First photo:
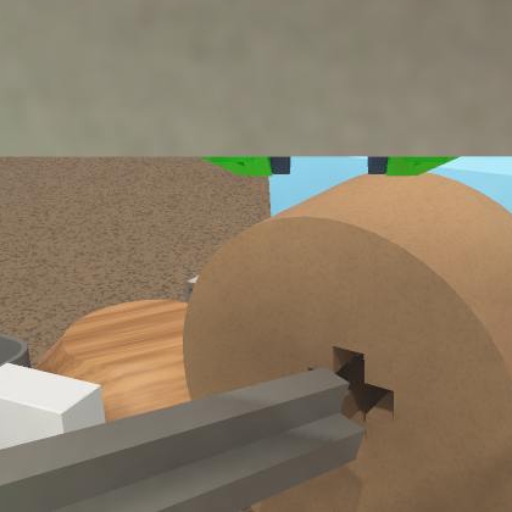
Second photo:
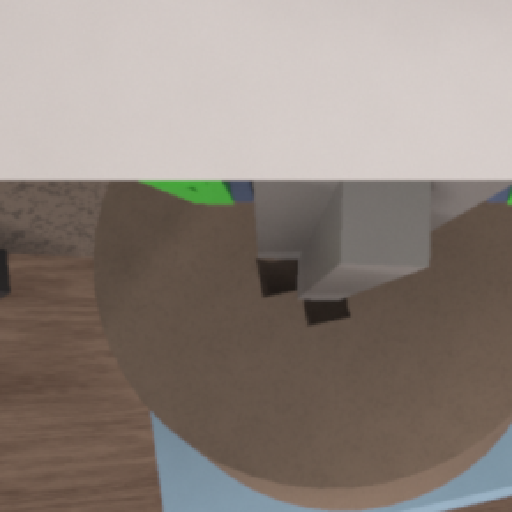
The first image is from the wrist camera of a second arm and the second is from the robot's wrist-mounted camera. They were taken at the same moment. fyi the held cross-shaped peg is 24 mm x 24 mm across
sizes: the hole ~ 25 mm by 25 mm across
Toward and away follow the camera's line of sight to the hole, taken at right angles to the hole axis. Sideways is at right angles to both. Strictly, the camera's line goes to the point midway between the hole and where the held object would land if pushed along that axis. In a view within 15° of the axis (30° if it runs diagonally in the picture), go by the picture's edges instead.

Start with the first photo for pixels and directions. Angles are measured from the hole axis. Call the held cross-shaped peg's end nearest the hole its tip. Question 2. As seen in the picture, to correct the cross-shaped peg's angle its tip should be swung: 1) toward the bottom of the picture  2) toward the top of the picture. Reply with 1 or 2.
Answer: 2
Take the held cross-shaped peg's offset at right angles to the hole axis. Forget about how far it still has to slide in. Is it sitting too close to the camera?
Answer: No
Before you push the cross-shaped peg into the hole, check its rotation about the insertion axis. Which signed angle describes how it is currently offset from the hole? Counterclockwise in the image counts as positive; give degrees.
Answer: -12.9°
